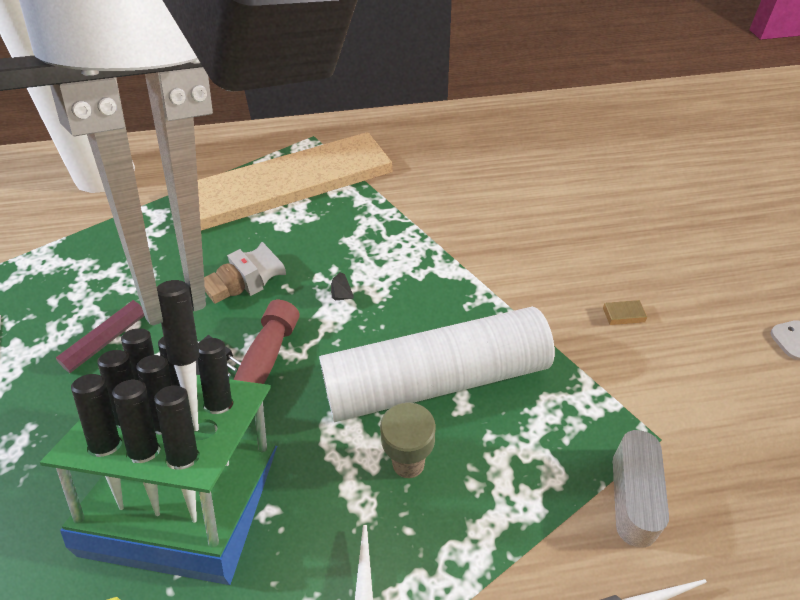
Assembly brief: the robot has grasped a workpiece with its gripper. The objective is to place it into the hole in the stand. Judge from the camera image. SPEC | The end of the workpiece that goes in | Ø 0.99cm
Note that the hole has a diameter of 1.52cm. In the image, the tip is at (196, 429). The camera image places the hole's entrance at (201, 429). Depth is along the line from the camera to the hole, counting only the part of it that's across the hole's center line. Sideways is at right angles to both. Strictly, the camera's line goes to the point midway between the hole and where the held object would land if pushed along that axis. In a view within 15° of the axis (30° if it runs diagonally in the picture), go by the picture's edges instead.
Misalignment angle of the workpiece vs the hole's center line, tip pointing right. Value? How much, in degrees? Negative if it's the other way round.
0.1
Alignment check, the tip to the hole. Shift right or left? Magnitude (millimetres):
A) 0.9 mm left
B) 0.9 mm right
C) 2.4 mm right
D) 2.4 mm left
C
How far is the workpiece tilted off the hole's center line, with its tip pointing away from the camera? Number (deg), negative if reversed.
0.0
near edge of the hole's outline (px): (203, 439)
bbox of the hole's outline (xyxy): [185, 419, 217, 440]
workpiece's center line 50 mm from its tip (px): (181, 344)
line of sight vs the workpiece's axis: 49.9 deg
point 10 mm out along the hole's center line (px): (198, 413)
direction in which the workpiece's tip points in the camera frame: [-0.03, 0.87, 0.50]
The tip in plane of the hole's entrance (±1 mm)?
yes
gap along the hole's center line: 0.5 mm
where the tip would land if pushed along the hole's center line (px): (196, 430)
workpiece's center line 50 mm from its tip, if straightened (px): (182, 344)
